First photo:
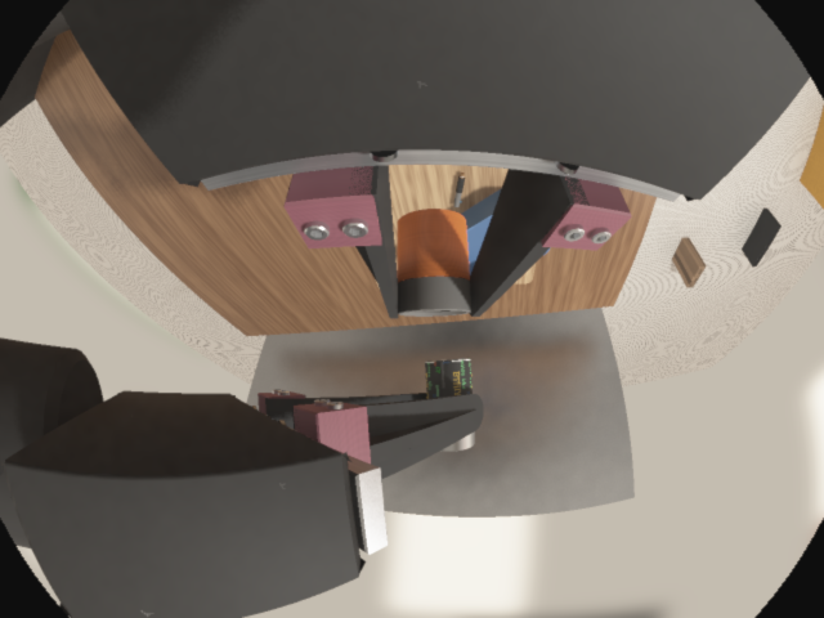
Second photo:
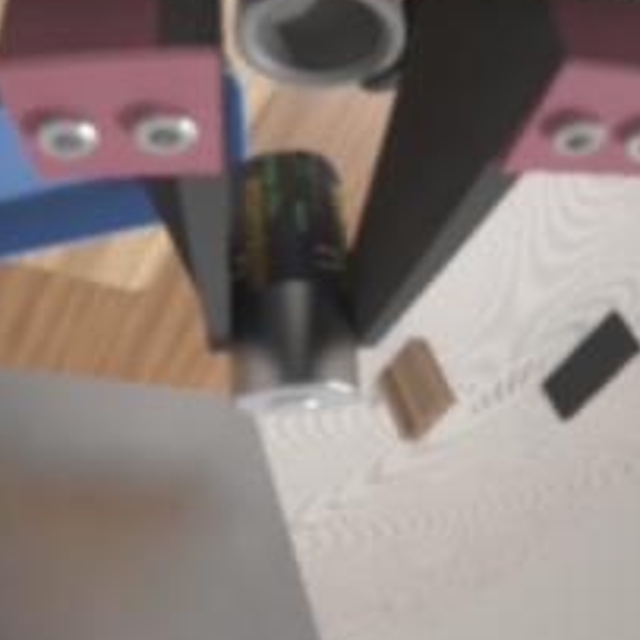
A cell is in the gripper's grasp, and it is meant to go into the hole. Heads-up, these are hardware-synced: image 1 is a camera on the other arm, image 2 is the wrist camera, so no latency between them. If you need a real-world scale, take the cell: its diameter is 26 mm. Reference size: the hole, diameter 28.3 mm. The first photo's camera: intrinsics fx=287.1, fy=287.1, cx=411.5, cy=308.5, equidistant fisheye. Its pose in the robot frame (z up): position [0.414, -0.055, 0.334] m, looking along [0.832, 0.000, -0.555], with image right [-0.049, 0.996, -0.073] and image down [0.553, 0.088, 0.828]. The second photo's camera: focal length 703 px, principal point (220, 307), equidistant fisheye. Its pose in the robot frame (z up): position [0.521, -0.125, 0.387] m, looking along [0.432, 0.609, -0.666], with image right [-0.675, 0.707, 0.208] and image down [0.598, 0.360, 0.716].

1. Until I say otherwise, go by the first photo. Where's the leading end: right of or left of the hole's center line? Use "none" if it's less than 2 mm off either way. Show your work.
Leading end at (447, 359), hole at (434, 313)
Gap along the axis ≈ 24.9 mm
Pushed straight in, it lands at (446, 316)
Its miss has a component of 11.7 px right
Scale that way ≈ 1.86 px/mm
Offset = 11.7 / 1.86 = 6.3 mm
Final answer: right

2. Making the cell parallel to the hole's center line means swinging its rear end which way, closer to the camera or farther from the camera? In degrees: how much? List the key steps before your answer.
Leading end at (447, 359)
50 mm back along its center line: (451, 444)
If it were straight, that would be at (448, 443)
The difference has a component of 2.2 px closer to the camera
At about 0.6 px/mm, that's 2.2 / 0.6 = 3.7 mm
Its rear end leans asin(3.7 / 50) = 4° that way, so its leading end points farther from the camera
Final answer: farther, 4°

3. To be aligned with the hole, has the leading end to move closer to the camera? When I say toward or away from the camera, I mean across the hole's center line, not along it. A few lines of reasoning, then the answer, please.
The first photo: leading end at (447, 359), hole at (434, 313)
The second photo: leading end at (282, 179), hole at (318, 40)
Let g be the gap along the axis, d the offset away from the first photo's camera, and s the offset to the right in the first photo
s ≈ 6.3 mm
In the first photo it looks 26.3 mm out along the axis: 1.0 g + 0.08 d = 26.3
In the second photo it looks -8.7 mm across the axis (right is positive): -0.71 d + 0.7 s = -8.7
Solving: g = 24.8 mm, d = 18.5 mm
Final answer: yes
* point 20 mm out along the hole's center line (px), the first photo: (435, 353)
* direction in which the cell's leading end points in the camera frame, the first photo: [-0.05, -0.98, 0.18]
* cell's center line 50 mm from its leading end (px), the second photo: (295, 402)
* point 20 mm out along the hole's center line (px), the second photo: (320, 115)
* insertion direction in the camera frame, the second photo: [0.05, -0.95, 0.32]
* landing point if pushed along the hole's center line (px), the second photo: (283, 88)
